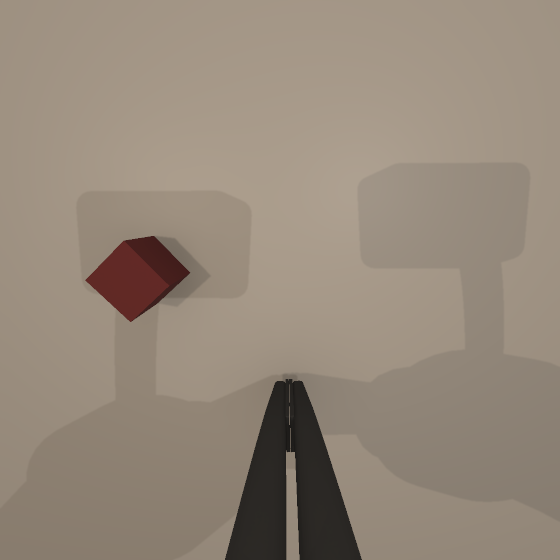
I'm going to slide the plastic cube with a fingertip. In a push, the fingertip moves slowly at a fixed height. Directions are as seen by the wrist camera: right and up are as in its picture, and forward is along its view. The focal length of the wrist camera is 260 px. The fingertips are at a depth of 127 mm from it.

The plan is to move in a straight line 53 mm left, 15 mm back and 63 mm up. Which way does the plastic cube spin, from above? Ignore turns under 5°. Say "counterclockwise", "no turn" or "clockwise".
counterclockwise
